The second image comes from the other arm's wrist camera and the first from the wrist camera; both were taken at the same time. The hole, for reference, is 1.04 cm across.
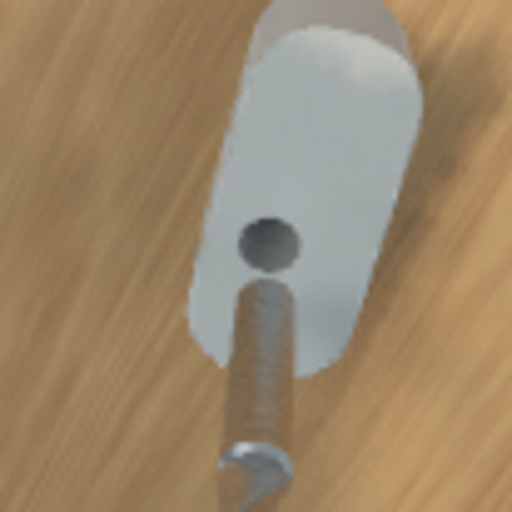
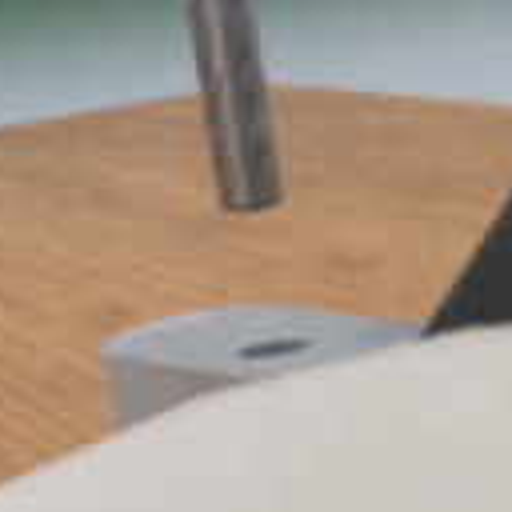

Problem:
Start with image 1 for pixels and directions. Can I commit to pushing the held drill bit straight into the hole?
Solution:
Yes. It's lined up and straight, so push it straight in.

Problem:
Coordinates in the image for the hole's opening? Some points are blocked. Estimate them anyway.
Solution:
(269, 246)

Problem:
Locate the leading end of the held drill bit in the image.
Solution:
(265, 302)

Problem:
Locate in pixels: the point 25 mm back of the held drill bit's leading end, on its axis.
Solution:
(260, 384)

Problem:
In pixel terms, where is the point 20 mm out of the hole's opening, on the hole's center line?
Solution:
(266, 299)

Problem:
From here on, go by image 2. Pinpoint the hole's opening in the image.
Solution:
(274, 347)

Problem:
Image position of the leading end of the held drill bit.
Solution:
(252, 208)

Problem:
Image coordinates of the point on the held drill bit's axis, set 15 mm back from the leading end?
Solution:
(236, 107)

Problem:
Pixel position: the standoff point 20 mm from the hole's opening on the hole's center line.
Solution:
(253, 215)

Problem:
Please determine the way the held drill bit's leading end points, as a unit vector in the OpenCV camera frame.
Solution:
[0.12, 0.98, 0.17]

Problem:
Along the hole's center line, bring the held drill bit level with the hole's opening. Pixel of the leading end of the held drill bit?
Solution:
(274, 347)

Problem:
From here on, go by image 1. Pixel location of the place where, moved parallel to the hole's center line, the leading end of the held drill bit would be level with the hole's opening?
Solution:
(269, 246)

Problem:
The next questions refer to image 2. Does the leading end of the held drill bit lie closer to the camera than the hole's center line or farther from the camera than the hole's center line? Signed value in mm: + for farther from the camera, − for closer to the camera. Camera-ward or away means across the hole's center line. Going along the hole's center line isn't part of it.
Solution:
0.0

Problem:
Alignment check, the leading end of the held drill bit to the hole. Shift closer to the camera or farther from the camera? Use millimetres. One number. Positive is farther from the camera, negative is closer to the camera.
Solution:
0.0
